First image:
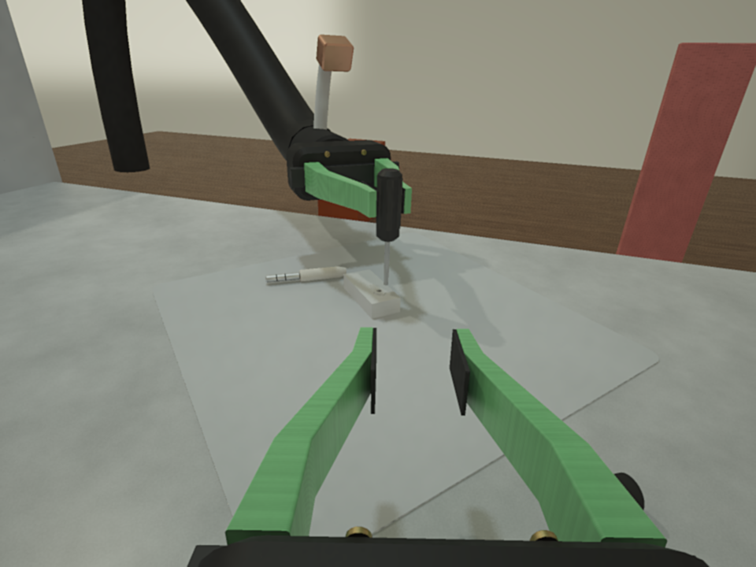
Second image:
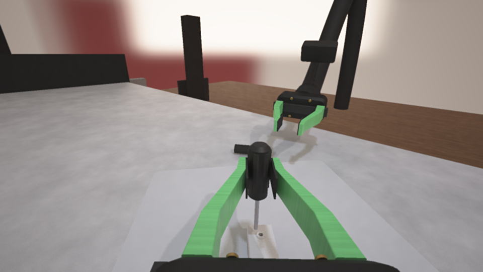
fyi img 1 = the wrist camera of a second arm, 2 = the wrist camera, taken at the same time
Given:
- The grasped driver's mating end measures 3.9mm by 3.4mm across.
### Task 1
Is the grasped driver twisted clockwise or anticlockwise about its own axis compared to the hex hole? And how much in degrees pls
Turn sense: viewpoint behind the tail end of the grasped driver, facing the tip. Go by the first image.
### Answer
Can't tell exactly from this view: probably between 13° clockwise and 57° anticlockwise. A closer look or another angle would help.

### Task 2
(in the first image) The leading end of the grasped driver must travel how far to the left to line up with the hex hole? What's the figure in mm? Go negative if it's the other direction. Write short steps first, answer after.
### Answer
Tip at x=385, y=284, hex hole at x=379, y=290
Gap along the axis ≈ 5.4 mm
Pushed straight in, it lands at x=385, y=290
Its miss has a component of 6.5 px to the right
Scale that way ≈ 1.26 px/mm
Offset = 6.5 / 1.26 = 5.2 mm
Answer: +5.2

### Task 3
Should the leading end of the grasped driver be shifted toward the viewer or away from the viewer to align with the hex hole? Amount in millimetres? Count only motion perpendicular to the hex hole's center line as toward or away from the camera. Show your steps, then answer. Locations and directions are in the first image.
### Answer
The first image: tip at x=385, y=284, hex hole at x=379, y=290
The second image: tip at x=255, y=228, hex hole at x=260, y=234
Let g be the gap along the axis, d the offset away from the first image's camera, and s the offset to the right in the first image
s ≈ 5.2 mm
In the first image it looks 5.0 mm out along the axis: 0.88 g + 0.47 d = 5.0
In the second image it looks 4.5 mm out along the axis: 0.67 g - 0.71 d + 0.22 s = 4.5
Solving: g = 5.5 mm, d = 0.4 mm
Answer: Toward, 0.4 mm
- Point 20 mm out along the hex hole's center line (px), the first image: x=379, y=267
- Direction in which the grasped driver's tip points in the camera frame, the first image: [-0.02, 0.89, 0.45]
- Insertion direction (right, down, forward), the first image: [-0.02, 0.89, 0.45]
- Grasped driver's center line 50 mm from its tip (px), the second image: x=257, y=185
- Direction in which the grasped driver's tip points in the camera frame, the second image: [-0.01, 0.93, 0.38]
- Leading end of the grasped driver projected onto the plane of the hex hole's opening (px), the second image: x=255, y=232
